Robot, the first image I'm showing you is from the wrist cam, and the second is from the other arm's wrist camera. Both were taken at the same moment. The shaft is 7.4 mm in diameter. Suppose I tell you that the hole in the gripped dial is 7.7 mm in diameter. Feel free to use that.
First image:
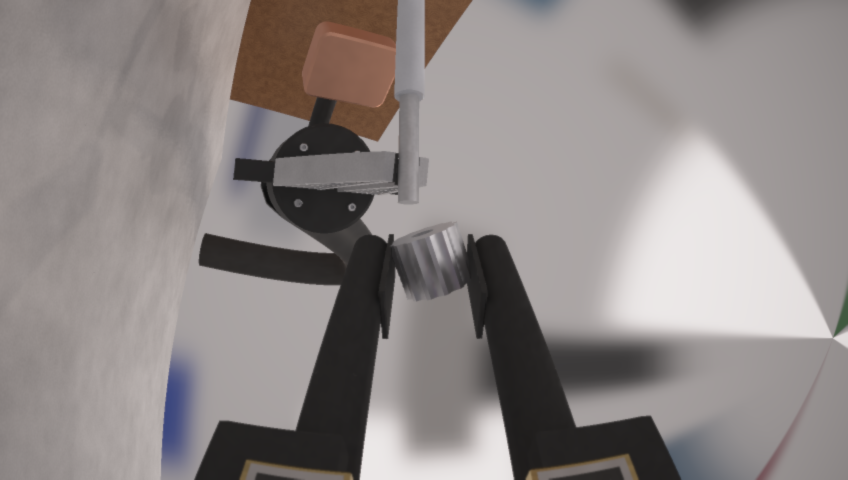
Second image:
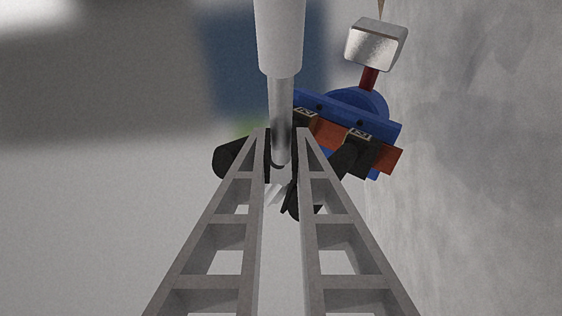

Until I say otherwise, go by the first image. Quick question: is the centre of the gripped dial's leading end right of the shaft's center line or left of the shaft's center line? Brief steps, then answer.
Leading end at x=422, y=233, shaft at x=408, y=202
Gap along the axis ≈ 11.2 mm
Pushed straight on, it lands at x=422, y=200
Its miss has a component of 14.0 px right
Scale that way ≈ 2.93 px/mm
Offset = 14.0 / 2.93 = 4.8 mm
Answer: Right
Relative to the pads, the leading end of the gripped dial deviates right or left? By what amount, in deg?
Left, 19°
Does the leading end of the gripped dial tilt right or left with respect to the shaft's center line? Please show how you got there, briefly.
Leading end at x=422, y=233
10 mm back along its center line: x=431, y=261
If it were straight, that would be at x=422, y=263
The difference has a component of 9.7 px right
At about 3.01 px/mm, that's 9.7 / 3.01 = 3.2 mm
Its back end leans asin(3.2 / 10) = 19° that way, so its leading end points left
Answer: Left
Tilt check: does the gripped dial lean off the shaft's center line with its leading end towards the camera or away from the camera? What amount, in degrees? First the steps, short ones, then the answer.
If it were straight, the gripped dial would be seen about 84° from end-on
It's seen about 97° from end-on
Its back end leans 97 - 84 = 13° away from the camera, so its leading end points towards the camera
Answer: Towards, 13°
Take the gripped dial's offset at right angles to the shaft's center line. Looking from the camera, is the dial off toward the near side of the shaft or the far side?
Near side
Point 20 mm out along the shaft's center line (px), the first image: x=408, y=260
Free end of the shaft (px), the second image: x=281, y=157
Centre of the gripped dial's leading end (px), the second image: x=276, y=161
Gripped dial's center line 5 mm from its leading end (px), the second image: x=272, y=168
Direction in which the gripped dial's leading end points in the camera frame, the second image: [0.39, -0.58, -0.72]
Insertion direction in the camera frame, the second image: [-0.01, -0.60, -0.80]
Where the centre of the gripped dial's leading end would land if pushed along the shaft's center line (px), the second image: x=276, y=145
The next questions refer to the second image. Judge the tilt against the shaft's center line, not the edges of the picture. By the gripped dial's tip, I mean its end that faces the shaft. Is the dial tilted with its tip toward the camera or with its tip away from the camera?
It's tilted 2° with its tip away from the camera.
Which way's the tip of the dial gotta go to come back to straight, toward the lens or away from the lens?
Toward
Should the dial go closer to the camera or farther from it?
Closer
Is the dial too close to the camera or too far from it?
Too far
